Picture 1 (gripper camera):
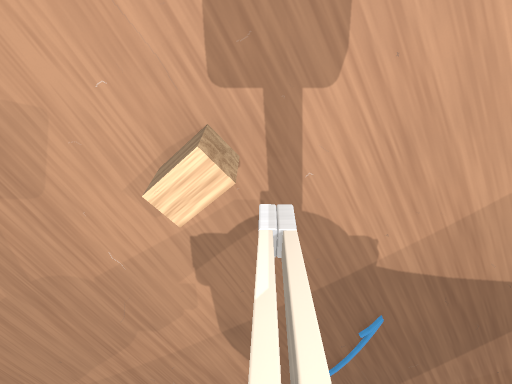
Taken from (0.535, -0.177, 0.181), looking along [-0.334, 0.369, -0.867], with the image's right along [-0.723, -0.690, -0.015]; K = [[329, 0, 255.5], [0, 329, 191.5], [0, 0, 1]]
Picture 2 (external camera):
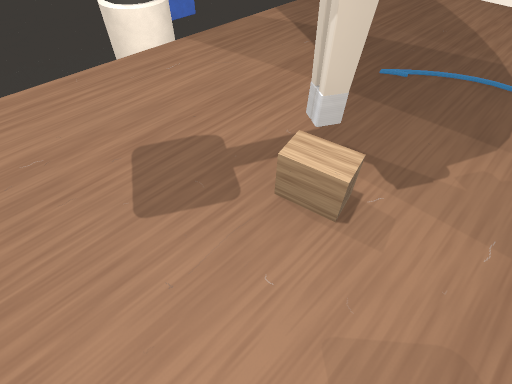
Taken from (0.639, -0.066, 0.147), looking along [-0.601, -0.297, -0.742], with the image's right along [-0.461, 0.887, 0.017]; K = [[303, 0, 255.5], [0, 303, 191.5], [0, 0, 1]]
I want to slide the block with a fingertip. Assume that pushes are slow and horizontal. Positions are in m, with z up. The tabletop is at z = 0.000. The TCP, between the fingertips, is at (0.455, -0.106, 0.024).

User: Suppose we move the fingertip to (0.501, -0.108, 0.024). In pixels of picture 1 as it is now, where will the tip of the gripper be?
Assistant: (217, 164)

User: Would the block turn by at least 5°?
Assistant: Yes

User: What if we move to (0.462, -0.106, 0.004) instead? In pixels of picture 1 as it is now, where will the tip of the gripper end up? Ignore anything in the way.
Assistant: (266, 193)

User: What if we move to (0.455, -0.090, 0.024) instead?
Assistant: (256, 233)
